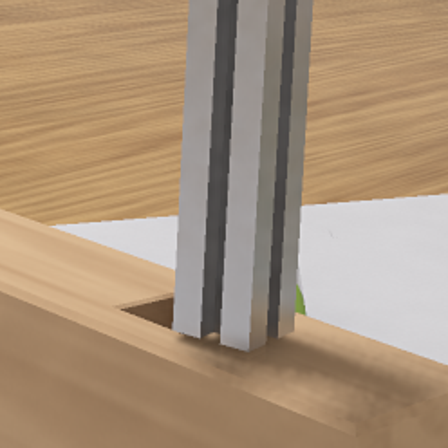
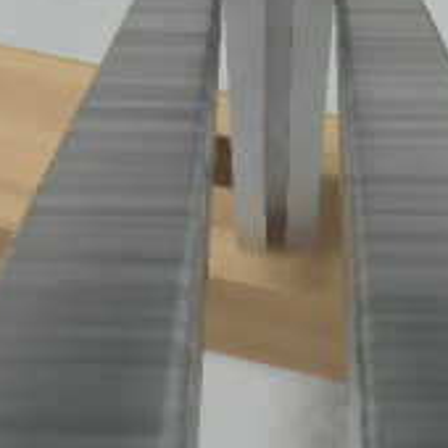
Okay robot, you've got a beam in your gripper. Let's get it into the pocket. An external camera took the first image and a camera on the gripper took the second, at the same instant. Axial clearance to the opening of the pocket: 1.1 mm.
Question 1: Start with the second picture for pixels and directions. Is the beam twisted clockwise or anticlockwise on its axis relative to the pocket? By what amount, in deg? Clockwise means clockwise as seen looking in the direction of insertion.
Anticlockwise, 11°
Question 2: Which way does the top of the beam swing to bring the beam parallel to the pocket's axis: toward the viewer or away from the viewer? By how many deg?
0°
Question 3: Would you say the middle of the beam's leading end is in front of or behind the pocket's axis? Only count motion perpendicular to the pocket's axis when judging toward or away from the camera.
In front
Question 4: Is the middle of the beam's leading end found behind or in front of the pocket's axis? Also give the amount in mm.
In front, 5.4 mm
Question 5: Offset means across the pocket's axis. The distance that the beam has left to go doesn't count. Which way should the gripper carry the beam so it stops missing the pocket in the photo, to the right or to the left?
It should carry it to the left.
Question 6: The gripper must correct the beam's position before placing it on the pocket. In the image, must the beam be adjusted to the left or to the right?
To the left
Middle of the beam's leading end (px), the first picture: [233, 330]
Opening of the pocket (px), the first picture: [185, 311]
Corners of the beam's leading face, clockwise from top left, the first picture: [172, 330], [219, 311], [294, 331], [248, 352]
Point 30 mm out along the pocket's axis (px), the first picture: [197, 65]
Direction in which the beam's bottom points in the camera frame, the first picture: [-0.04, 0.99, 0.11]
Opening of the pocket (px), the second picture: [204, 175]
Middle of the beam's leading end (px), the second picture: [276, 209]
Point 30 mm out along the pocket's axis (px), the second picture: [195, 81]
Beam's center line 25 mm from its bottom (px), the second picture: [277, 135]
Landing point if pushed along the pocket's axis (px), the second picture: [276, 212]
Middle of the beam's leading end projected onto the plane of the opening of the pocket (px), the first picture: [233, 339]
